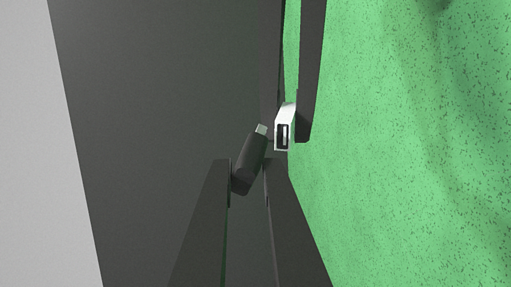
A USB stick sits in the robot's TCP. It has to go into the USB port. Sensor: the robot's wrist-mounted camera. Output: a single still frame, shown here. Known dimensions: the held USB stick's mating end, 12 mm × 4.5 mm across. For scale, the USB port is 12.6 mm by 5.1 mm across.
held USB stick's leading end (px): (258, 135)
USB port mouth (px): (282, 136)
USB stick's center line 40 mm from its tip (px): (242, 181)
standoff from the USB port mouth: 1 mm
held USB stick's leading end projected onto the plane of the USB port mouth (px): (259, 134)
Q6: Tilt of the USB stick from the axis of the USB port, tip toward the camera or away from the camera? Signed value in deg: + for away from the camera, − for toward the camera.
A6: -5
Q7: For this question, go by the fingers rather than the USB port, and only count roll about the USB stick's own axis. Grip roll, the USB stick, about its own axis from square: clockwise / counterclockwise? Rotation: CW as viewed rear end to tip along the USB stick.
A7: clockwise
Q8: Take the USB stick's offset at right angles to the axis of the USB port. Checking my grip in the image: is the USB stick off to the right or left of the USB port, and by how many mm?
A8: Left, 11 mm
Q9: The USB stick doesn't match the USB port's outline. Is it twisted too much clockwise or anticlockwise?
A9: clockwise
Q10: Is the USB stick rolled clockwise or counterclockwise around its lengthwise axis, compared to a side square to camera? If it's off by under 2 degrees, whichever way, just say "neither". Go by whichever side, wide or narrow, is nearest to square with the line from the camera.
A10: clockwise
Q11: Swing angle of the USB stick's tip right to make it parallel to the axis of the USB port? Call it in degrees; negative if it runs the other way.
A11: 3
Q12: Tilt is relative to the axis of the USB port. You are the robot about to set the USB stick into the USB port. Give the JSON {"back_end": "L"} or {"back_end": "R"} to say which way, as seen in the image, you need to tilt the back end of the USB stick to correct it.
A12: {"back_end": "L"}
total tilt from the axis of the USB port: 6 degrees
